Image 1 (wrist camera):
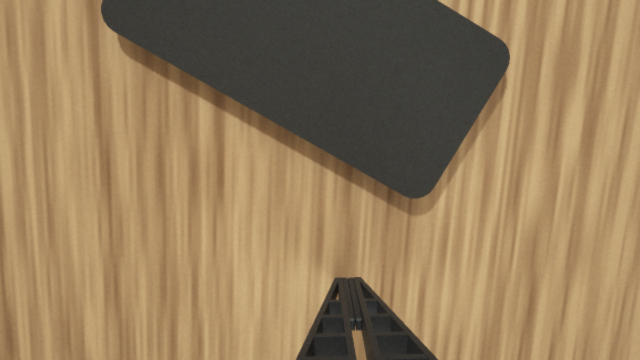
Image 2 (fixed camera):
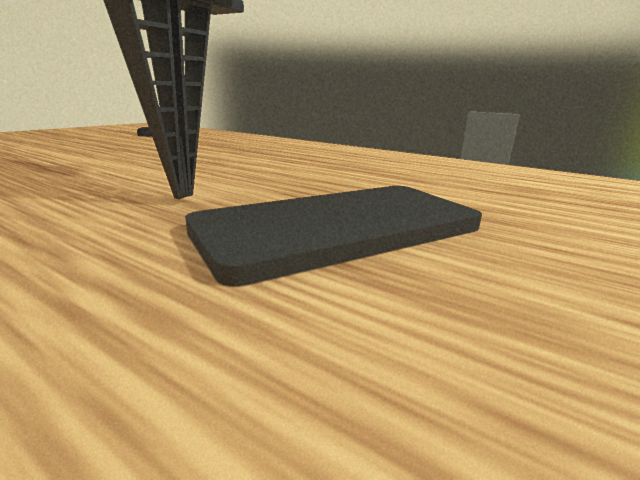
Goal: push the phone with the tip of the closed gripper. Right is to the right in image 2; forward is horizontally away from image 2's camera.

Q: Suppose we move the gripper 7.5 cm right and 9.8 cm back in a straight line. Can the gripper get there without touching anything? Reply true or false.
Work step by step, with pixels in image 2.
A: Path of the gripper's tip: (183, 196) to (308, 283)
Height above the table: 0.4 cm to 0.4 cm
After 3.7 cm, a finger hits the phone at (202, 210).
Answer: false
